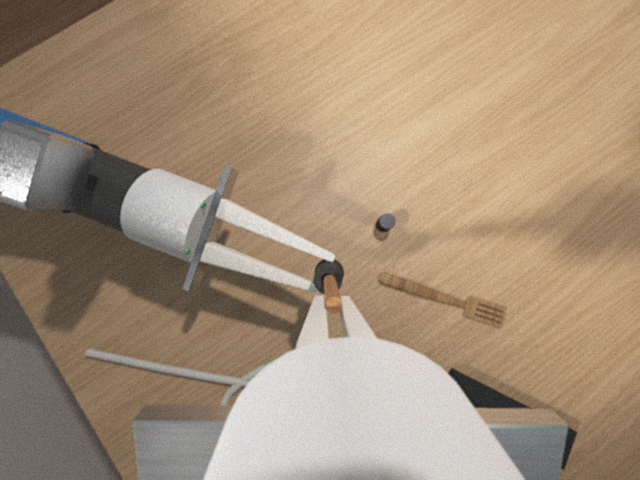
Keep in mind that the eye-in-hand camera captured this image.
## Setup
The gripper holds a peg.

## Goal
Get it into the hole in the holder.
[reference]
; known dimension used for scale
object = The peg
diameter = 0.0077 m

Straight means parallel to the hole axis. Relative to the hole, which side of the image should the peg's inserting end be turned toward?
Right
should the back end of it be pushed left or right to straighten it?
left
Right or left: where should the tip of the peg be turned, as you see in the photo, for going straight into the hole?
right
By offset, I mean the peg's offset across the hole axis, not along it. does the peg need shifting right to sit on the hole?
no
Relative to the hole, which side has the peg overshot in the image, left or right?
Right
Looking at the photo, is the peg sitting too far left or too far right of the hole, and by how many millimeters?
Too far right, 1.4 mm
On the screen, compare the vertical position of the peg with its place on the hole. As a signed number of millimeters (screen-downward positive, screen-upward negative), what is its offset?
-1.3 mm
